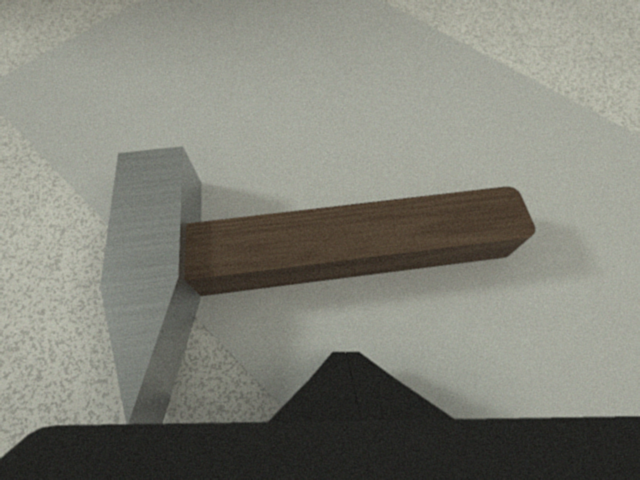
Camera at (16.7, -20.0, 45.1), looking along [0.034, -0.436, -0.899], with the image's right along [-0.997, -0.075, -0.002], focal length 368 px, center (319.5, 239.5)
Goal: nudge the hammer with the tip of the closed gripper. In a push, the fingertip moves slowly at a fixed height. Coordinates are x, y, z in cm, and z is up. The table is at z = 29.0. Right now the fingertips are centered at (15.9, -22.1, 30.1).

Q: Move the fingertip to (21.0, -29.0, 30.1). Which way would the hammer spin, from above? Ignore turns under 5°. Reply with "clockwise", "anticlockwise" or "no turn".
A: anticlockwise

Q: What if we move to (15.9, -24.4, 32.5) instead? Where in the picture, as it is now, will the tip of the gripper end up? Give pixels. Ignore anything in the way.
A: (352, 286)
